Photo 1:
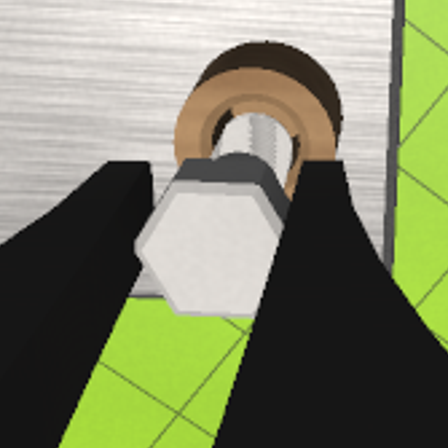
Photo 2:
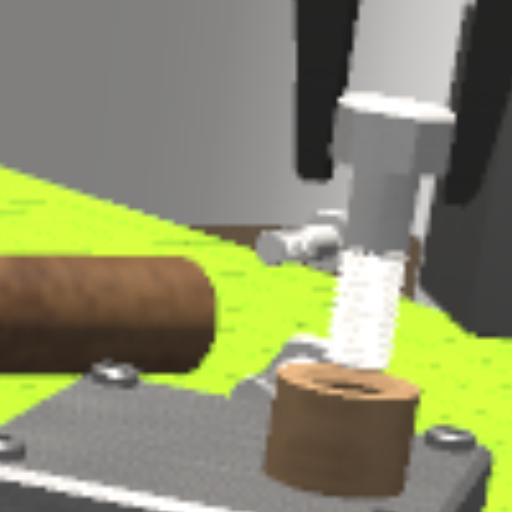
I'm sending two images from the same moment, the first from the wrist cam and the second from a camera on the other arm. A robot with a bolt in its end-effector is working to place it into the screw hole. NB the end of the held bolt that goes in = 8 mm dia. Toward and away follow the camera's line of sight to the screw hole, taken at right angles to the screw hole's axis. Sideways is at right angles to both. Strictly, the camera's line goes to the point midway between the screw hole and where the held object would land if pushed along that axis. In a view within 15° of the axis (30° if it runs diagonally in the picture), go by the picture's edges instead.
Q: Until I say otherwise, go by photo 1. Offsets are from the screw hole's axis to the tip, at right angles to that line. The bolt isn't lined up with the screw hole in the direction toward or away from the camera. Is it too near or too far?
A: Too near
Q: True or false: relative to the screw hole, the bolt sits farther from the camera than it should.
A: False
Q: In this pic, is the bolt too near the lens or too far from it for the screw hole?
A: Too near
